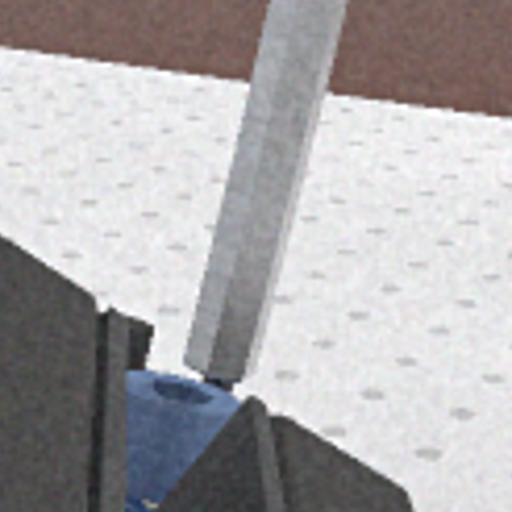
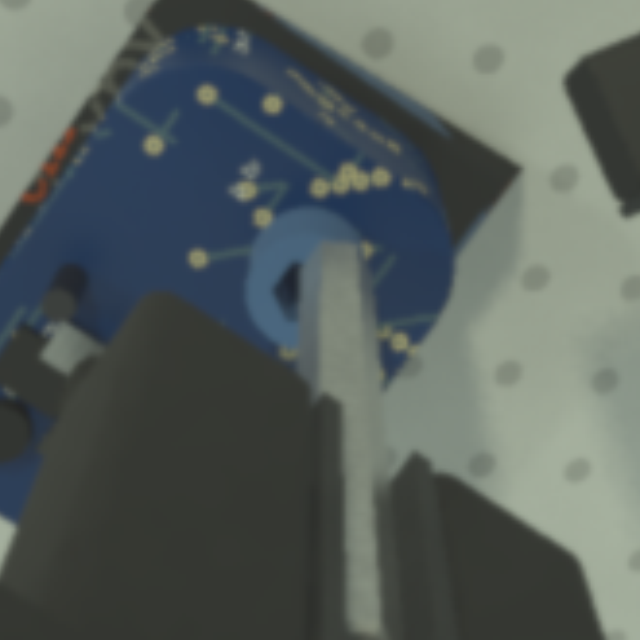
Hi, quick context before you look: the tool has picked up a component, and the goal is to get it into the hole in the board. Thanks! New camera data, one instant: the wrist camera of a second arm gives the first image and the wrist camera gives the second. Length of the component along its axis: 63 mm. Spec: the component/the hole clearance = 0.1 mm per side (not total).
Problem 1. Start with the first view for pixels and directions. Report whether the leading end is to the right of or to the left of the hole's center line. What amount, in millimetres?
right, 3 mm
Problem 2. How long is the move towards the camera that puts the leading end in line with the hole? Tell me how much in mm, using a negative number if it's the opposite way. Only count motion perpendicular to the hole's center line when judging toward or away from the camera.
-3
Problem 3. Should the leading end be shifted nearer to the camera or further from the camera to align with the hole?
further
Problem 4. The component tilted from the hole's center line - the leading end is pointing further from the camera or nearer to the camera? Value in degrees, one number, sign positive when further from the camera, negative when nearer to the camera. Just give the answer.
0
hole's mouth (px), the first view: (179, 391)
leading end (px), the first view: (217, 372)
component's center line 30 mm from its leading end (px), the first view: (302, 29)
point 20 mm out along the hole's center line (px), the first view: (233, 172)
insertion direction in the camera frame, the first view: [-0.23, 0.97, 0.02]
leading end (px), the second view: (336, 270)
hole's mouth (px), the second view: (307, 293)
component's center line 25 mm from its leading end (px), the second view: (338, 378)
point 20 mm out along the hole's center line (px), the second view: (304, 377)
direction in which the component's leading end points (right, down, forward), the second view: [0.00, -0.21, 0.98]
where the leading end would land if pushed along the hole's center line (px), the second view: (336, 258)
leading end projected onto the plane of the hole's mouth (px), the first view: (208, 409)
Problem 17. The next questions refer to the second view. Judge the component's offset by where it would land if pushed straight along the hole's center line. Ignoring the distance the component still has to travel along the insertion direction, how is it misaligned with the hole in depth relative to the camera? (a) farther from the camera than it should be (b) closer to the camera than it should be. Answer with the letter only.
b
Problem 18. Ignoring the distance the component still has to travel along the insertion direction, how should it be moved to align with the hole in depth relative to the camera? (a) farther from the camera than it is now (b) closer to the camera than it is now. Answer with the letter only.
a
